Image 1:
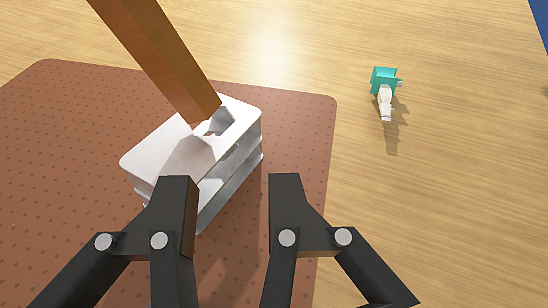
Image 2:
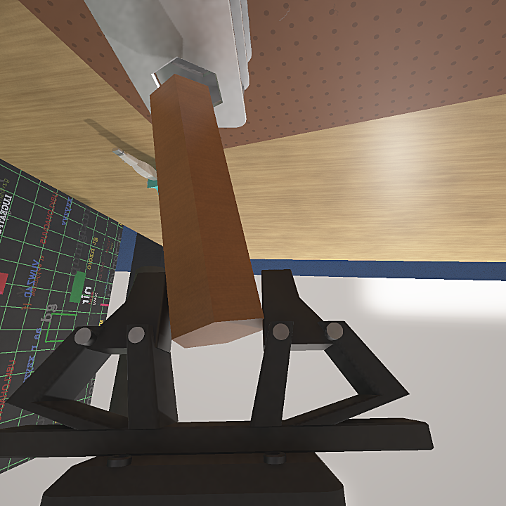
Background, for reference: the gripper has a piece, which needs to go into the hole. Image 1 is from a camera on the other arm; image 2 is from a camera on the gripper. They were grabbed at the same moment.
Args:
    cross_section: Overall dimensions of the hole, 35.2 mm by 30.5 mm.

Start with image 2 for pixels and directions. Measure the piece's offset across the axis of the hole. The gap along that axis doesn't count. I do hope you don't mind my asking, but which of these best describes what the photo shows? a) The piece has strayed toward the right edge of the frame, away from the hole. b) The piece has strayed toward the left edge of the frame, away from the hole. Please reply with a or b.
b

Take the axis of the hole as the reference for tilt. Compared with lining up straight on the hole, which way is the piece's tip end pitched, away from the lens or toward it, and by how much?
Away from the lens, 18°

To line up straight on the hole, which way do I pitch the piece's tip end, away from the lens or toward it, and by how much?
Toward the lens, 18°

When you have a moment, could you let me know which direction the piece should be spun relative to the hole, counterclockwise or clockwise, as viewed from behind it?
Counterclockwise

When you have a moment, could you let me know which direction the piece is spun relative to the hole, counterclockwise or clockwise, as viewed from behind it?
Clockwise

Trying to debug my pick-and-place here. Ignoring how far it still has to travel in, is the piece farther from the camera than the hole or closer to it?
Closer

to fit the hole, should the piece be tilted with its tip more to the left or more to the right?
right
